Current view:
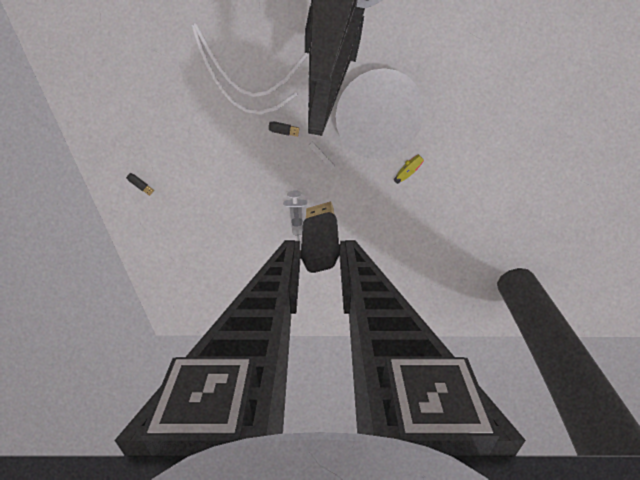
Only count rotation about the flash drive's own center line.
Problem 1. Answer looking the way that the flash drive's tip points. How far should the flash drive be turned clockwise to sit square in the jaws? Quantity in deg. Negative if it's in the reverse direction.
18
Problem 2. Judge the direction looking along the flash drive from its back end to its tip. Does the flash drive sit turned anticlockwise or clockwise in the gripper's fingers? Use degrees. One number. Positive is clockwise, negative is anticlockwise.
-18
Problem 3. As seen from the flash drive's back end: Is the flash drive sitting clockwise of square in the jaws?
No
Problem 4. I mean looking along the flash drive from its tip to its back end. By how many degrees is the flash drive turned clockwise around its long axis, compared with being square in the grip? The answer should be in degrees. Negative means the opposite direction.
18
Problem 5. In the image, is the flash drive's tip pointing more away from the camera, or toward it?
Away
